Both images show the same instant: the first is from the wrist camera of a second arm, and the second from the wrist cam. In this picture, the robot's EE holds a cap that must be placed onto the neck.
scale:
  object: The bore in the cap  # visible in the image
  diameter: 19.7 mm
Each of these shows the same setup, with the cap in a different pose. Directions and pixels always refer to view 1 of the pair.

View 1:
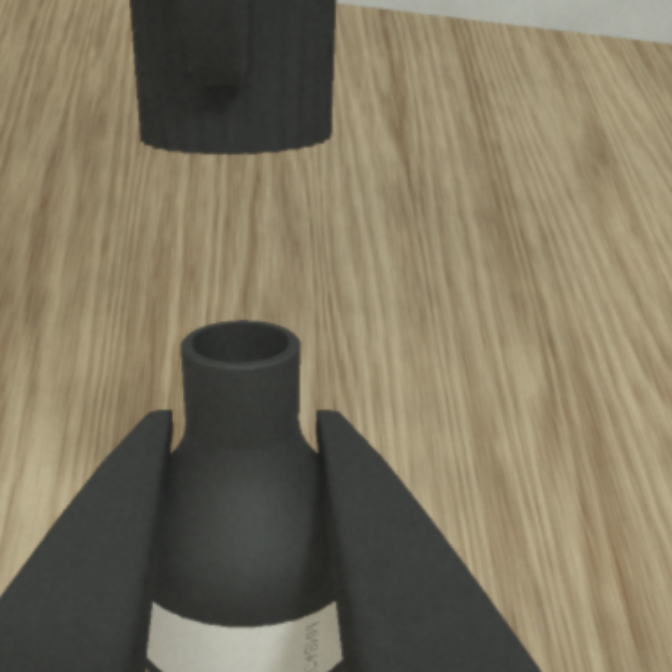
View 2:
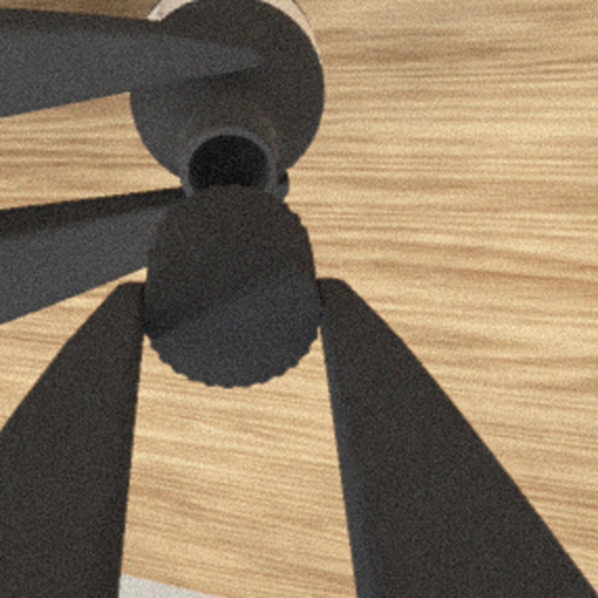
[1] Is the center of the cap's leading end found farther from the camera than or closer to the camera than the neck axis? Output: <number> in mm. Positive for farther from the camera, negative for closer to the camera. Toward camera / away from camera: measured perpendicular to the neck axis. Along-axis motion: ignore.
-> 0

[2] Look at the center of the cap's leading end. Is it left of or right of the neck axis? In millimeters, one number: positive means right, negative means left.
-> 0

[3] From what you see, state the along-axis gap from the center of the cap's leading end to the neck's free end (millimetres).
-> 30

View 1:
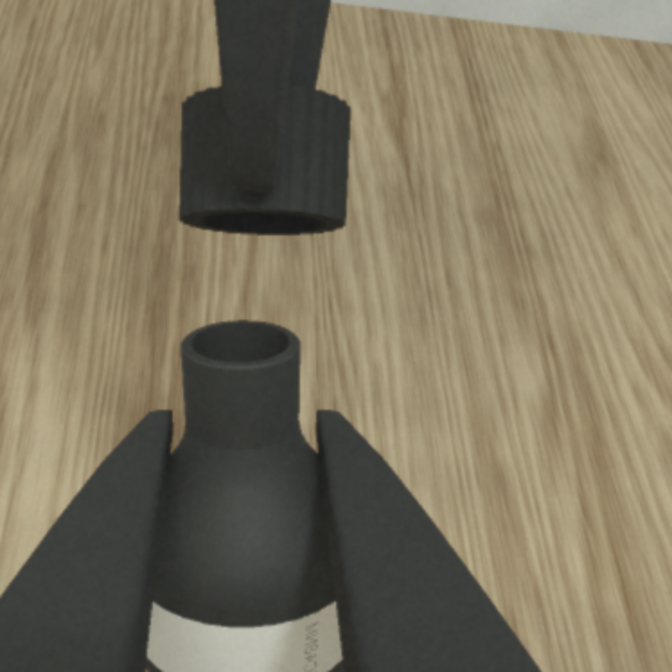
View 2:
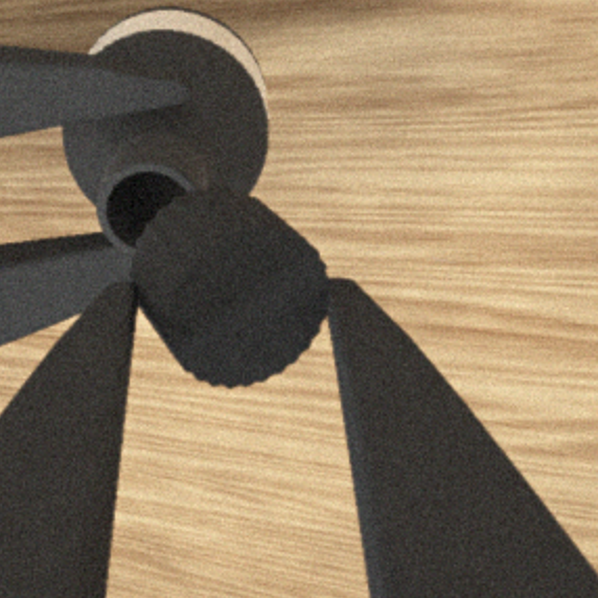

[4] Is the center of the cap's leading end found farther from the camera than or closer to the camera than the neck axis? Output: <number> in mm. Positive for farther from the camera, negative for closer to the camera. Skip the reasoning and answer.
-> 10

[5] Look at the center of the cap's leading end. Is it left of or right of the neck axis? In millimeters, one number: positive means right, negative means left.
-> 4

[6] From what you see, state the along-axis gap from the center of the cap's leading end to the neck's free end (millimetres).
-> 15

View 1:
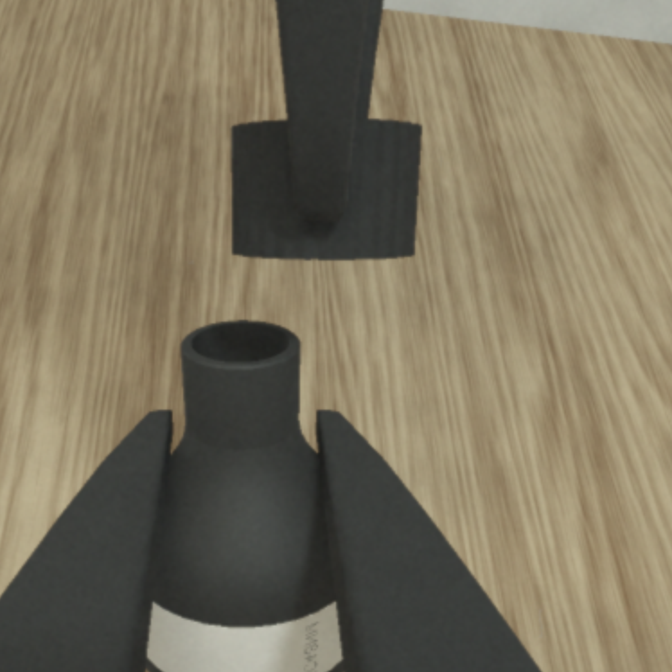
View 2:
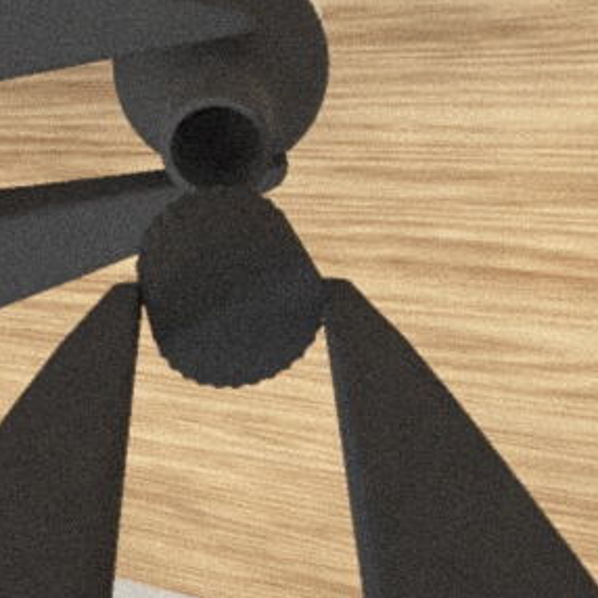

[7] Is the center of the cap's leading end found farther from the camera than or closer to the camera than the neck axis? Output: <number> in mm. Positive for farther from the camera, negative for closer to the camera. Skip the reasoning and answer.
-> -2

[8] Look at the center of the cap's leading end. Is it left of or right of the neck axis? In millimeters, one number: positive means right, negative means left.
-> 12

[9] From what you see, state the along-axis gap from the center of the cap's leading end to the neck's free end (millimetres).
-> 14

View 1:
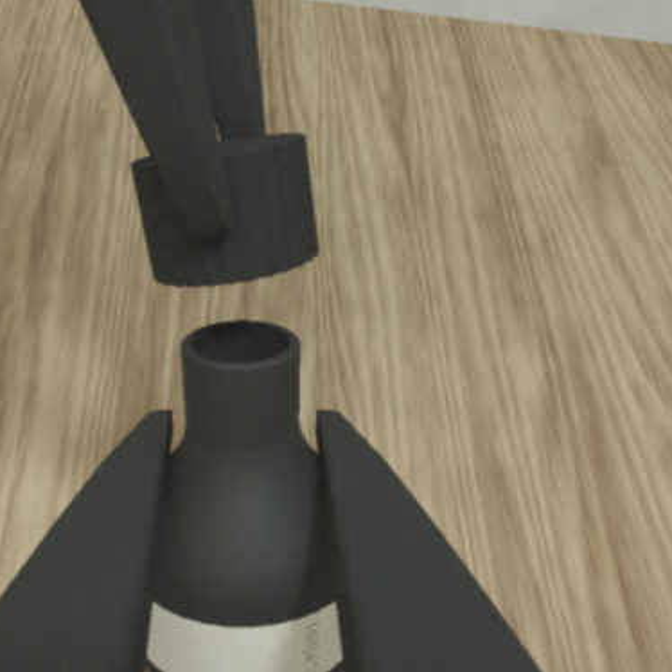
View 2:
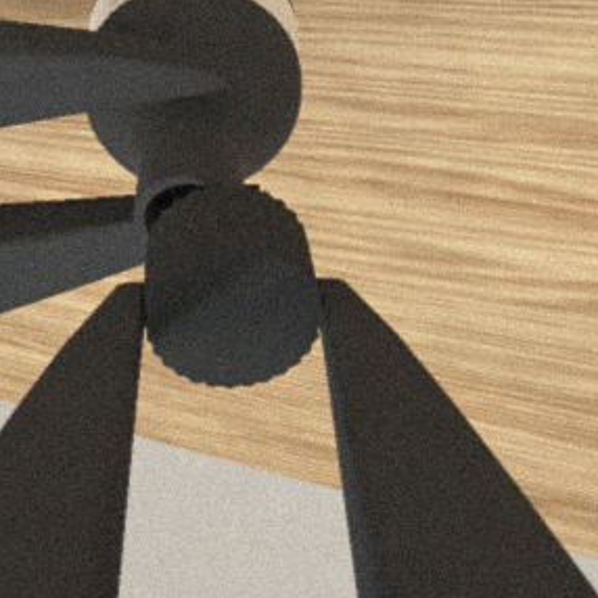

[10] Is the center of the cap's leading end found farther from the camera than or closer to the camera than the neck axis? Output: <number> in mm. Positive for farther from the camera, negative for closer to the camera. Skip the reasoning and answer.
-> 6

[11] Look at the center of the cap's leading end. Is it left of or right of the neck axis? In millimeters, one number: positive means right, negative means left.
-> 0

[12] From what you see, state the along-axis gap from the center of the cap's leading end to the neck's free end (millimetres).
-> 10

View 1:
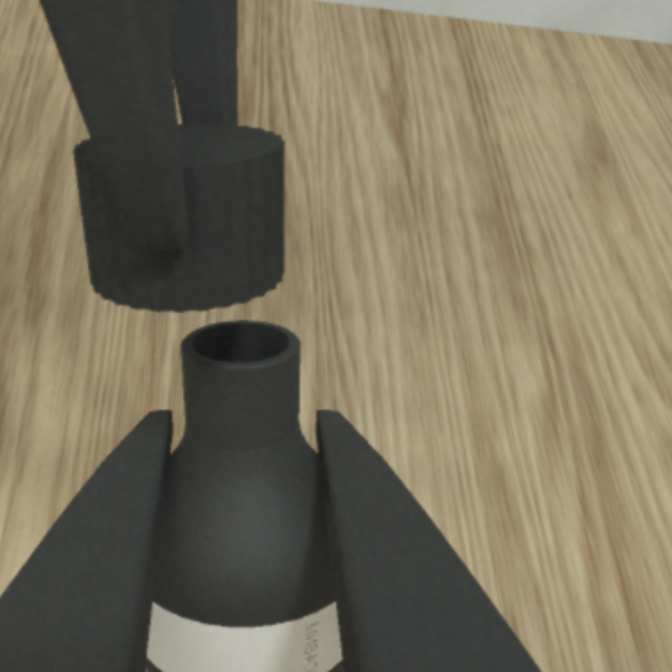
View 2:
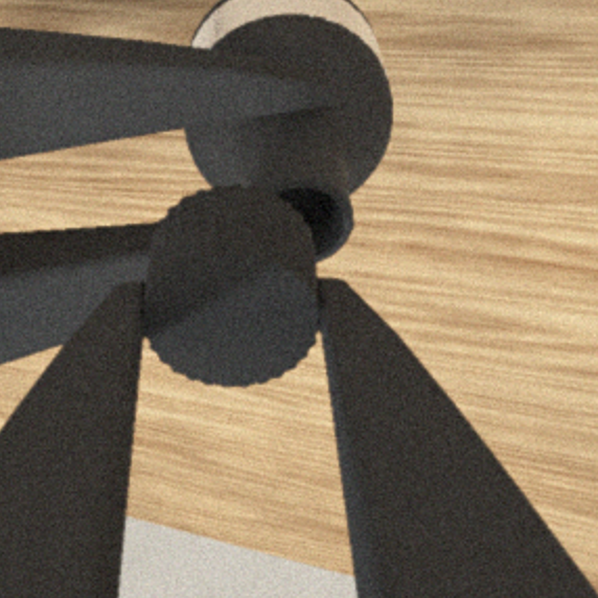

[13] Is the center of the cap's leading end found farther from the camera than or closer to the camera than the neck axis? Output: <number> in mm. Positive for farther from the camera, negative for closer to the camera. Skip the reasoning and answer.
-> -10

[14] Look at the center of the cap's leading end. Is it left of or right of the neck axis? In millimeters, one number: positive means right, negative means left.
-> -7

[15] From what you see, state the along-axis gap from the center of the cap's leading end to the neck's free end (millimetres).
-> 14
